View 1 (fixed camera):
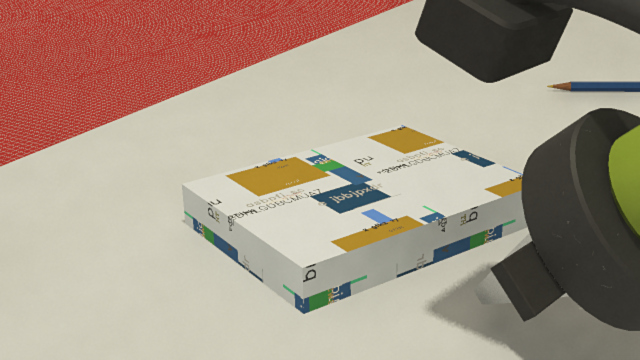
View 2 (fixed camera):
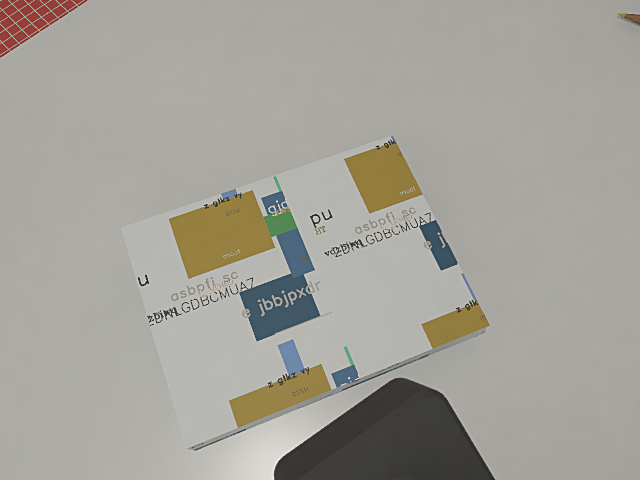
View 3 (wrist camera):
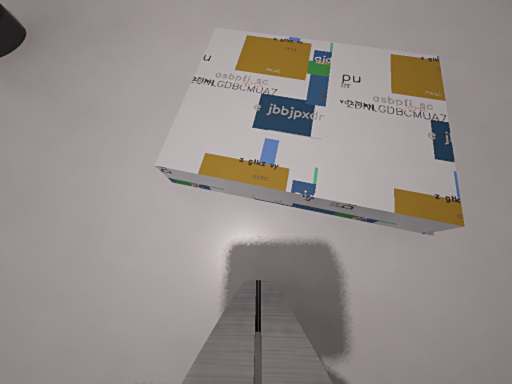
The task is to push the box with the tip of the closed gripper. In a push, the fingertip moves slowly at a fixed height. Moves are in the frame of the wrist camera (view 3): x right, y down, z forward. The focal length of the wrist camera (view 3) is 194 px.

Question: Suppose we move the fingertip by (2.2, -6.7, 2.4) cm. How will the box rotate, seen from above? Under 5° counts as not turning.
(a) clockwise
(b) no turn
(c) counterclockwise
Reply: b
